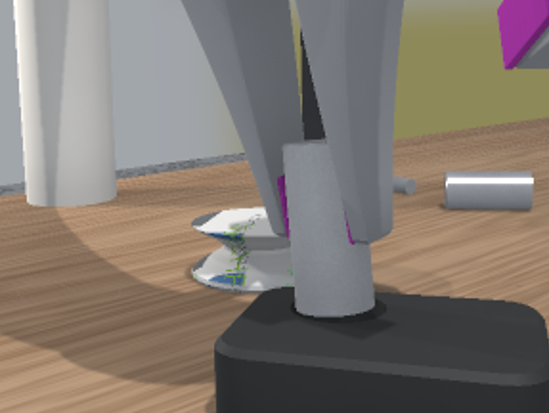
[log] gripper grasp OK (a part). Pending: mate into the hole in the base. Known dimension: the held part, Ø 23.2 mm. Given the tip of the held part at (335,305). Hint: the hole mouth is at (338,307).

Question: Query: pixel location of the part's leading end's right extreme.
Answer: (374,303)

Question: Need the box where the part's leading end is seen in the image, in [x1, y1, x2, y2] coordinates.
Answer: [296, 296, 374, 316]

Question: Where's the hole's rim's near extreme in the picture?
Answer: (338,323)

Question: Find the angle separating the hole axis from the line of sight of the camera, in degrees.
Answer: 72°

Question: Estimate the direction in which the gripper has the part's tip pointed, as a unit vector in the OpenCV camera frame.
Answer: [0.09, 0.99, 0.06]

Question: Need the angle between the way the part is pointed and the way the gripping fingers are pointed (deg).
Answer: 7°

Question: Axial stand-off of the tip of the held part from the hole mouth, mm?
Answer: 1.1 mm

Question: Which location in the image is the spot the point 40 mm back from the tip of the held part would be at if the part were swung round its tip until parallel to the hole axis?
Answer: (333,172)

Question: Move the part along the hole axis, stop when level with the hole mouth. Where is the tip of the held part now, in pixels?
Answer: (335,309)

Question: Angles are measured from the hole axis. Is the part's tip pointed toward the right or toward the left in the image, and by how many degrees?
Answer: Toward the right, 4°

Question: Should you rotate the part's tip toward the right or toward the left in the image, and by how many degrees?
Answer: Toward the left, 4°

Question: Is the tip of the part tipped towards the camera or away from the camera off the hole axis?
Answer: Towards

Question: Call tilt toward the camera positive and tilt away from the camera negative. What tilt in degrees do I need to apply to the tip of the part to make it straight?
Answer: -3°

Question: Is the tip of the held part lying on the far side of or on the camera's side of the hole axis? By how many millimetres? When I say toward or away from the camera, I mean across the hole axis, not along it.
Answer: Camera's side, 2.4 mm

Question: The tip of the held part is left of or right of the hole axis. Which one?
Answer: Left

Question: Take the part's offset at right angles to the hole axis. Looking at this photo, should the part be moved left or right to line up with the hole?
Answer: It should be moved right.
